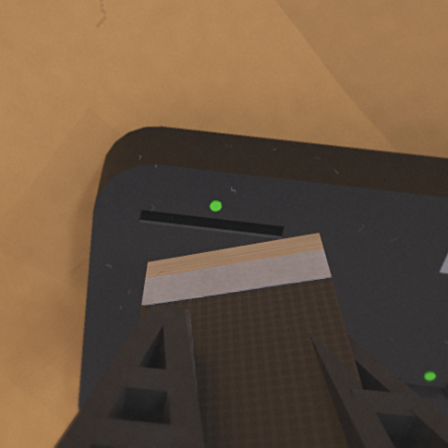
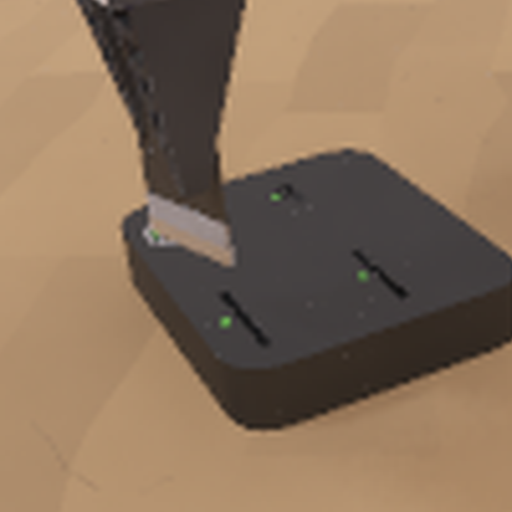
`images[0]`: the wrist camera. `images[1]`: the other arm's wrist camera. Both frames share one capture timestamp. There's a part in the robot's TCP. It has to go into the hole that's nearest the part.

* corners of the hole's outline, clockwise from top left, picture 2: [218, 293], [226, 290], [271, 343], [262, 346]
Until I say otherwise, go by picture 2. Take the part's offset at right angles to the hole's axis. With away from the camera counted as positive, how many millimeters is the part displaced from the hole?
-2.6 mm
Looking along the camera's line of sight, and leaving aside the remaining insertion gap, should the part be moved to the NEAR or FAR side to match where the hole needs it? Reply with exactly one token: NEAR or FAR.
FAR
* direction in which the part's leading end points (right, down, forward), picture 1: [0.14, -0.50, 0.85]
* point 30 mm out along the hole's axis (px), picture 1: [223, 339]
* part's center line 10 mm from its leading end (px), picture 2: [185, 207]
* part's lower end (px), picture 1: [230, 250]
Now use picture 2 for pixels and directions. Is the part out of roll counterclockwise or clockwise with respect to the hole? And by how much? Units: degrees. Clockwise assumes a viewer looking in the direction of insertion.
counterclockwise, 22°
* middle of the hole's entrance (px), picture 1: [211, 224]
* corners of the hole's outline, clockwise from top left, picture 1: [141, 211], [284, 227], [281, 237], [140, 220]
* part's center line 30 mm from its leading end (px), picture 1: [239, 415]
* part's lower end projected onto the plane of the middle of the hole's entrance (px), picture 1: [221, 180]
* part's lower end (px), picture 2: [191, 247]
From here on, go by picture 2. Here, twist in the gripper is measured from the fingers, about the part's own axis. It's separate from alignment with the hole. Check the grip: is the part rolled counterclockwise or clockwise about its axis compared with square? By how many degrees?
counterclockwise, 22°
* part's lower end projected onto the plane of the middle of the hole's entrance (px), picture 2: [206, 329]
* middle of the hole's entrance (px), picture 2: [243, 317]
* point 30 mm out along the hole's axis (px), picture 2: [226, 199]
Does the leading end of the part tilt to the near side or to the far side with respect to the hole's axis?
far side
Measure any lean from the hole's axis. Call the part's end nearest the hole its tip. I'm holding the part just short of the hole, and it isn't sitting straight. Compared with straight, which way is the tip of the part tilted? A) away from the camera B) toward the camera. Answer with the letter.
A
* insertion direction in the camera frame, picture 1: [0.09, -0.51, 0.86]
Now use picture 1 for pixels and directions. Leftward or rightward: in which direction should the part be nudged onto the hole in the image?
Leftward
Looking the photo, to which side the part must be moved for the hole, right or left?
Left
